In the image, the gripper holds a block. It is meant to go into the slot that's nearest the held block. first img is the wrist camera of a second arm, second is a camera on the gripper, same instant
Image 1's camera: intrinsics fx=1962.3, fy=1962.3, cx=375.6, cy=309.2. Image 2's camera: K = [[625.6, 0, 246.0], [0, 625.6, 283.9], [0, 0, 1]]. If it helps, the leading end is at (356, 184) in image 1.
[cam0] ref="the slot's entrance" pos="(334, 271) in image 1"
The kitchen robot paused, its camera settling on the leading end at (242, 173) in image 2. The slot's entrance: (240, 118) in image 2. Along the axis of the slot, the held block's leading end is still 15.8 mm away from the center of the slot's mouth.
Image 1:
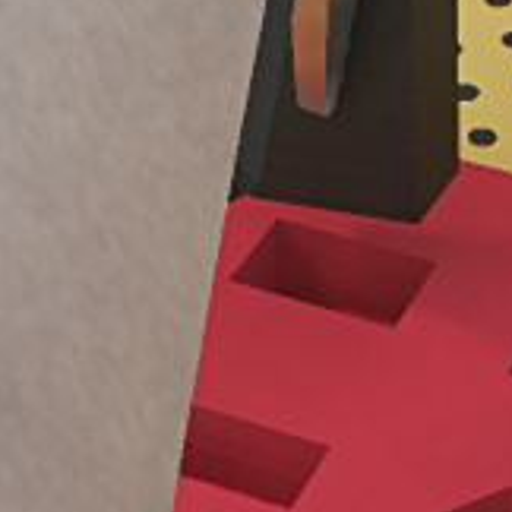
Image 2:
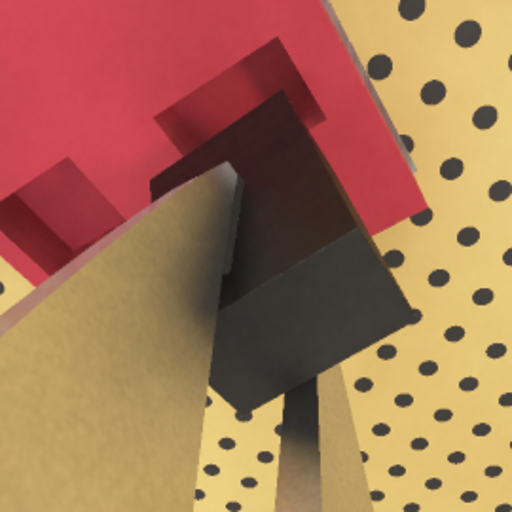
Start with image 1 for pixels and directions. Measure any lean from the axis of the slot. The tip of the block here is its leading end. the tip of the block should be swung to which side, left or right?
left
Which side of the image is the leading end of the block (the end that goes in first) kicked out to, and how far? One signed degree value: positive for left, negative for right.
-5°
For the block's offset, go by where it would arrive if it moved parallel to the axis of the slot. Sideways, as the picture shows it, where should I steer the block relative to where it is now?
Further left
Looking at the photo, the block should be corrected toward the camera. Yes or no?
Yes
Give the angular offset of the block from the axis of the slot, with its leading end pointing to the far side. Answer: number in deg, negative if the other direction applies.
-6
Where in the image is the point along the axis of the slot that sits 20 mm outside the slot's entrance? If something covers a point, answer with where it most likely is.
(338, 170)
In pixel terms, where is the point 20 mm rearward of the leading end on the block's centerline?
(350, 70)
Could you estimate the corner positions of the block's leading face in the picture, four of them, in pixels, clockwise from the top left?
(299, 146), (460, 171), (418, 225), (250, 198)
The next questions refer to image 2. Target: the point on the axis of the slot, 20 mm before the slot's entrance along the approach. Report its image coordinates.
(242, 166)
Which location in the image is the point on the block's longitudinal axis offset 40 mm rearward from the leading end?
(288, 314)
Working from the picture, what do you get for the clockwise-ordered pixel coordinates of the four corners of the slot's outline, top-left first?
(152, 117), (277, 35), (327, 119), (208, 188)
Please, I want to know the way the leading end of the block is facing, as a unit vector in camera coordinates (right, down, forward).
[-0.16, -0.61, 0.77]
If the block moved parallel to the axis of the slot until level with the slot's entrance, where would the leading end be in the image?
(241, 135)
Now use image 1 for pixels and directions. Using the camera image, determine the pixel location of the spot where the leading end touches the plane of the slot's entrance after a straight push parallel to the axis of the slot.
(352, 263)
